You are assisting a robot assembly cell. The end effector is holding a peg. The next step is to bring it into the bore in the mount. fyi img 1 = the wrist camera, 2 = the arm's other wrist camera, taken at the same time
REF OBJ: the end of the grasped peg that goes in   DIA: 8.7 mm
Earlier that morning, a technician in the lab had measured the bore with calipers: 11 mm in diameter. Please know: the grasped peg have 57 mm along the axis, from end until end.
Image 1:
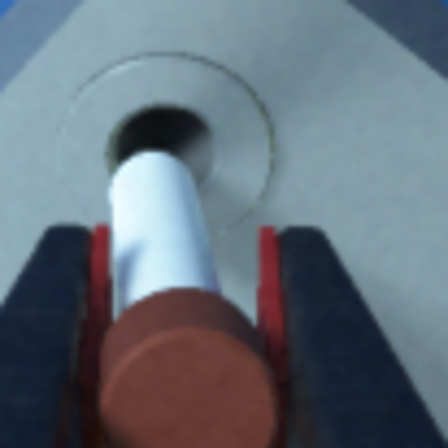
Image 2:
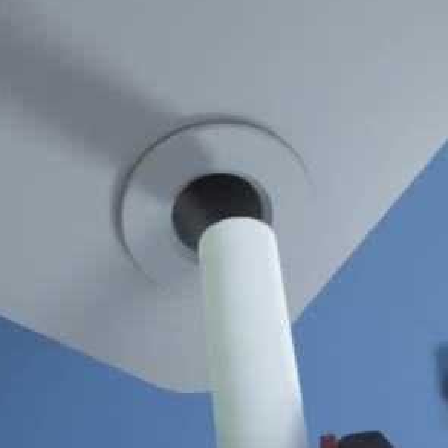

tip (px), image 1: (153,193)
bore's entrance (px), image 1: (165,156)
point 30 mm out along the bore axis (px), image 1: (161,324)
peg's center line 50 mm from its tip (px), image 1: (183,379)
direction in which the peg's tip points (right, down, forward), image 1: [-0.06, -0.07, 1.00]
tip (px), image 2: (237,245)
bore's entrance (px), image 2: (218,219)
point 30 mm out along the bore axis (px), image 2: (260,375)
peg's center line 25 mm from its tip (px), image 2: (261,434)
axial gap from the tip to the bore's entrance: 7.0 mm
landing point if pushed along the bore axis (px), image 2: (228,215)
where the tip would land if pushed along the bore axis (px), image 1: (154,158)
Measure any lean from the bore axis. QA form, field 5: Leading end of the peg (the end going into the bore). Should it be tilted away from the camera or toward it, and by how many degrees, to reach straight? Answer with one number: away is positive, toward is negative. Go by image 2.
15°
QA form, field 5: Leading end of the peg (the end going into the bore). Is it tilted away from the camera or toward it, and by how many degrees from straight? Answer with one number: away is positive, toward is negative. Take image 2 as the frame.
-15°
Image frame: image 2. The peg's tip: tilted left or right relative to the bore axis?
right
